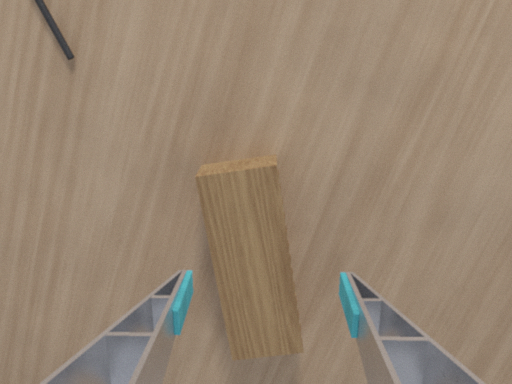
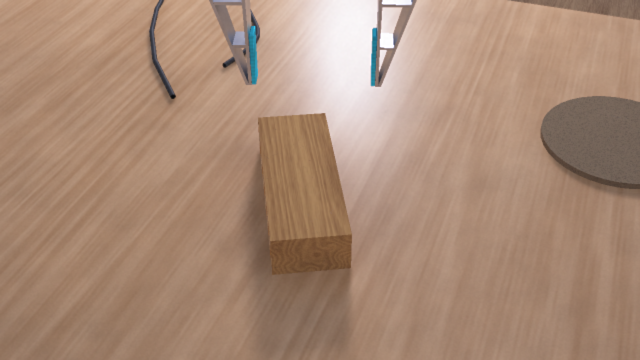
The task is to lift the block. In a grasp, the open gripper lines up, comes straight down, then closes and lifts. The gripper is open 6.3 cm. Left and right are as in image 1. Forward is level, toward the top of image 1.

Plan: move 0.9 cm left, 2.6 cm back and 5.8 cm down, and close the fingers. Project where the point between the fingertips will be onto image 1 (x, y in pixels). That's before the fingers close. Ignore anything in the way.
(251, 272)

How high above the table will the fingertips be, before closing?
1.5 cm

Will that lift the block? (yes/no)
yes
